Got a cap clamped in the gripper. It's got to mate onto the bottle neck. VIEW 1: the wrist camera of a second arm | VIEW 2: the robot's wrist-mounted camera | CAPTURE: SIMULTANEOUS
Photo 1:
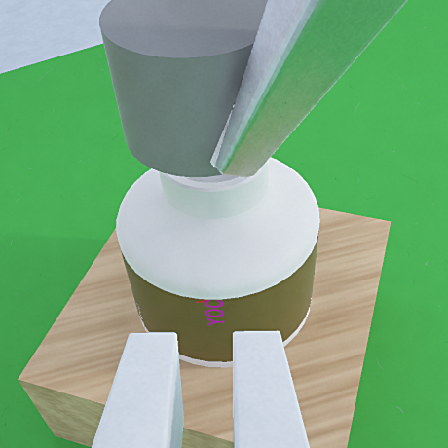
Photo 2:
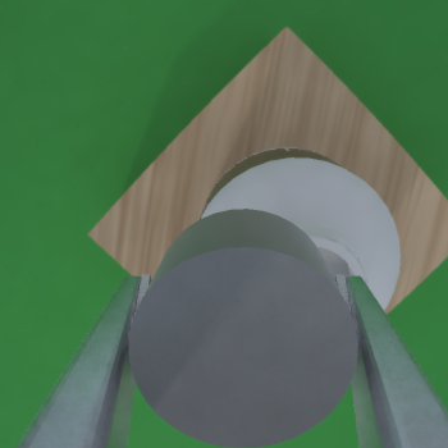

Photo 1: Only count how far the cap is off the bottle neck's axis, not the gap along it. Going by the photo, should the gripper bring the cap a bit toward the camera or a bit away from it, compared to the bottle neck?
A bit away from the camera, 20.6 mm.
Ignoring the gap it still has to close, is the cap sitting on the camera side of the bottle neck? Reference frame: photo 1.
Yes
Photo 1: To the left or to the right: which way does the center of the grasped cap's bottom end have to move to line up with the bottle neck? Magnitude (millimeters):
right, 2.3 mm
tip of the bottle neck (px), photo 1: [212, 152]
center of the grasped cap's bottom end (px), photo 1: [202, 128]
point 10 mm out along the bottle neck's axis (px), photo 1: [210, 126]
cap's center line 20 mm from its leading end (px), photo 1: [195, 57]
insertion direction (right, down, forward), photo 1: [0.03, 0.66, 0.75]
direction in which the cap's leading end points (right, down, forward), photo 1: [0.03, 0.66, 0.75]
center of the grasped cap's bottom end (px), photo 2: [243, 294]
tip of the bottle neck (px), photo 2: [307, 295]
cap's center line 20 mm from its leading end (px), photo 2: [243, 332]
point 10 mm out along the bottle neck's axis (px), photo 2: [311, 309]
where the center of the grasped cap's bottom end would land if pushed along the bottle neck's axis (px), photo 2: [243, 263]
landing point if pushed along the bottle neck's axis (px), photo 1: [209, 196]
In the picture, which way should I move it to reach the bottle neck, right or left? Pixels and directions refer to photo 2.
right
